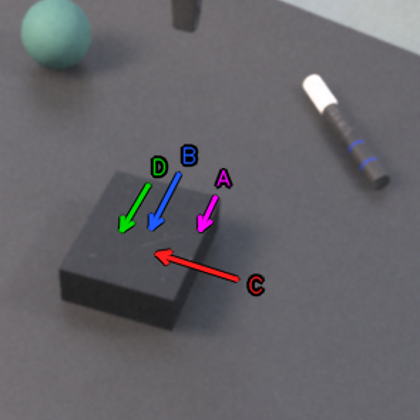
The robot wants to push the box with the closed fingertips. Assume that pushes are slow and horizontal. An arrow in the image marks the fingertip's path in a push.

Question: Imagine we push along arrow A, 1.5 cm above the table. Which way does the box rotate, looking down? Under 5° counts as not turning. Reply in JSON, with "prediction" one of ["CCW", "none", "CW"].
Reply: {"prediction": "CW"}
